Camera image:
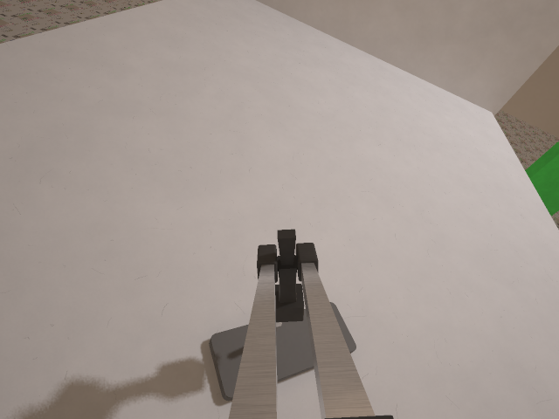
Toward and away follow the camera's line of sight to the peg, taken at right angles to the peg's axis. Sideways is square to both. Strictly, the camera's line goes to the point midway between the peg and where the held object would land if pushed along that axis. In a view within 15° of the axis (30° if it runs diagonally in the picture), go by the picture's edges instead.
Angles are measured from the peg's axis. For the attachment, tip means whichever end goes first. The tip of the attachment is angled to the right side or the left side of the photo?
It is angled to the right side.
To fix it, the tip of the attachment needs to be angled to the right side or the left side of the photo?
It needs to be angled to the left side.
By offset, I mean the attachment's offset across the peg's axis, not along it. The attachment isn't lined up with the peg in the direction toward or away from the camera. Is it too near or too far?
Too far
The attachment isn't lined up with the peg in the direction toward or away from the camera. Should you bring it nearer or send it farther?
Nearer
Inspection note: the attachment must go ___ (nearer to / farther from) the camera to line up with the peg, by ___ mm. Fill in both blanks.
Nearer to, 1.2 mm
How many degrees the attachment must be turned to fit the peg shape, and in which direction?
21° counterclockwise
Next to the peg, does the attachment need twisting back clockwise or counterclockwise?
counterclockwise
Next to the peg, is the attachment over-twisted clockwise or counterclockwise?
clockwise
